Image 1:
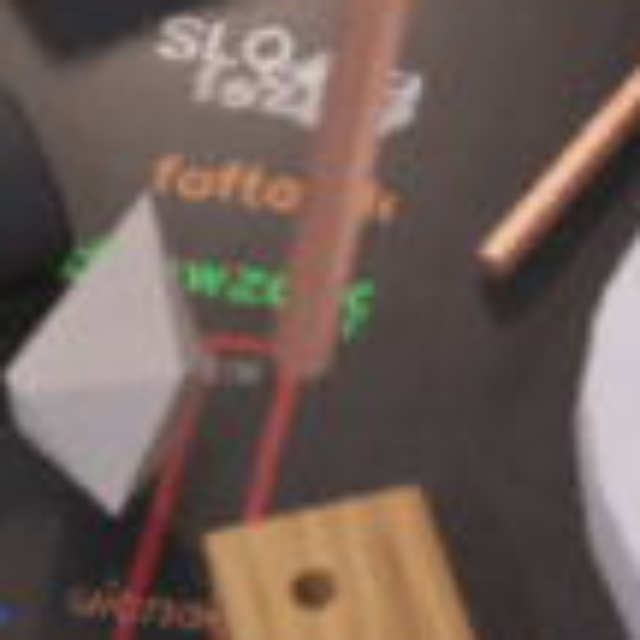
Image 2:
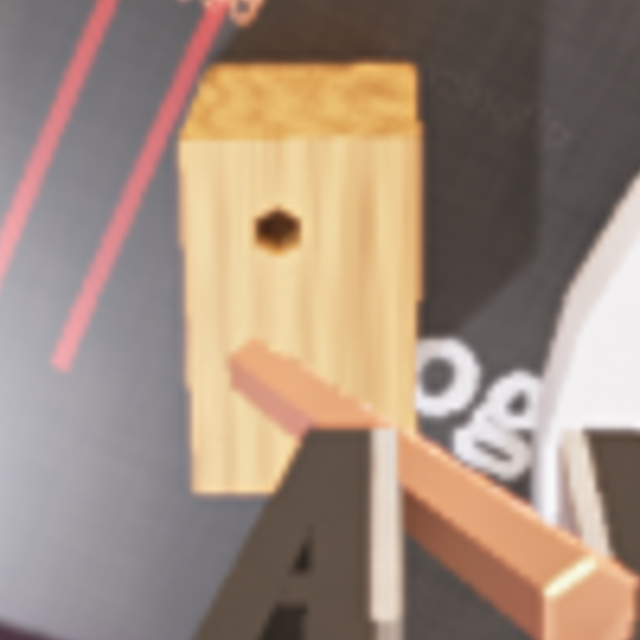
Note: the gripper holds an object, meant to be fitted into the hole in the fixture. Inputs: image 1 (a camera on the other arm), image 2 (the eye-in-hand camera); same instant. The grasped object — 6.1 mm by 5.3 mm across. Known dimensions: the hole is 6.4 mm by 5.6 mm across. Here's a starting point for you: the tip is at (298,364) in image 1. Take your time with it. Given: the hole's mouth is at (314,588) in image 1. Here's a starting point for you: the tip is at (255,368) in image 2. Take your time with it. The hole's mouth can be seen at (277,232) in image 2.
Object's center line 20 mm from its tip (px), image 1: (333,197)
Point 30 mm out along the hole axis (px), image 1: (304,440)
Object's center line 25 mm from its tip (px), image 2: (318,414)
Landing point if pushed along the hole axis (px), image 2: (278,226)
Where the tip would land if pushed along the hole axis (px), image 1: (313,584)

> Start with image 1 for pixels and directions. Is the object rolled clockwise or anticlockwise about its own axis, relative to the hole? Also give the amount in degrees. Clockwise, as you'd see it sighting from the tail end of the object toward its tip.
Unclear from this view: somewhere between 5° clockwise and 25° anticlockwise. A closer look or another angle would help.

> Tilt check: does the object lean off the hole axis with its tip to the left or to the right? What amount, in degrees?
13° left

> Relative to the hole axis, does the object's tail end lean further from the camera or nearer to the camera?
Further
